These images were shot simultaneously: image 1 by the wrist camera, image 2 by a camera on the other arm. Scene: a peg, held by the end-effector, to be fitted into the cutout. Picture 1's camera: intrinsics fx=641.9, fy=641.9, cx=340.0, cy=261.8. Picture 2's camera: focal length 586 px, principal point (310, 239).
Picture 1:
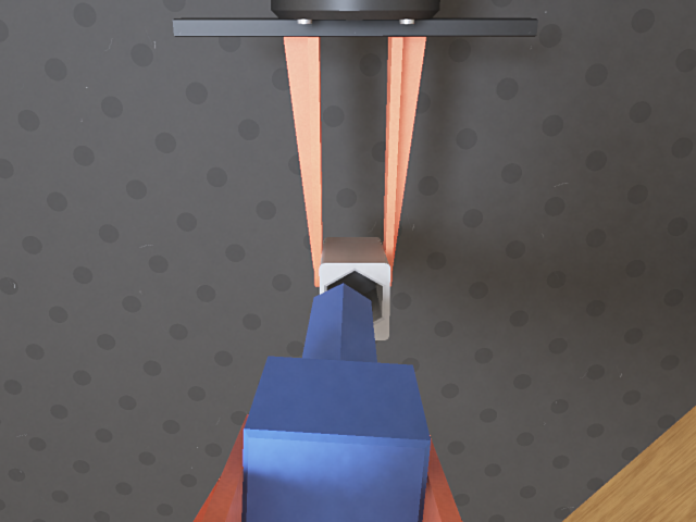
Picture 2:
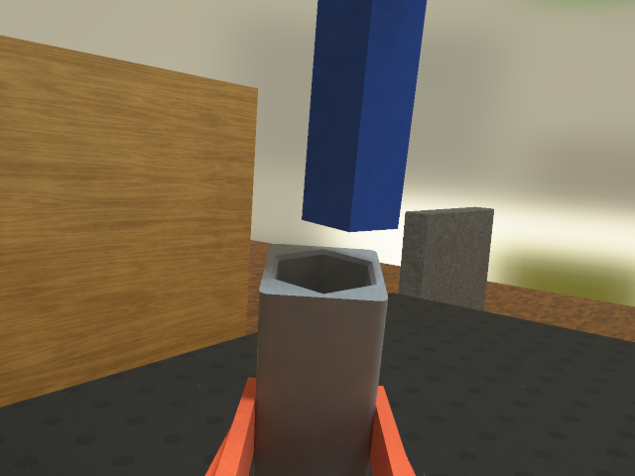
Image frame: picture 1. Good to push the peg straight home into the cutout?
Not yet. Turn the peg 3.4 degrees counterclockwise, as seen from its back end. Shift the peg 4.8 mm right and 0.9 mm to the near side. Then slide it straight in.
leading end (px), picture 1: (341, 314)
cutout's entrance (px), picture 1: (354, 302)
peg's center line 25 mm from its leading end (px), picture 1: (340, 340)
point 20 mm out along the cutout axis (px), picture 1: (355, 318)
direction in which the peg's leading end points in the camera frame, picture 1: [0.02, -0.24, 0.97]
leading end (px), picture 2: (350, 217)
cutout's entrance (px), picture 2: (323, 269)
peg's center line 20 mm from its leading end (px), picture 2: (359, 121)
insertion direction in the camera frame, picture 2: [-0.06, 0.94, 0.33]
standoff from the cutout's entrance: 11.8 mm
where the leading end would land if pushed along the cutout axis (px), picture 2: (345, 268)
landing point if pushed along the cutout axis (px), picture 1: (341, 305)
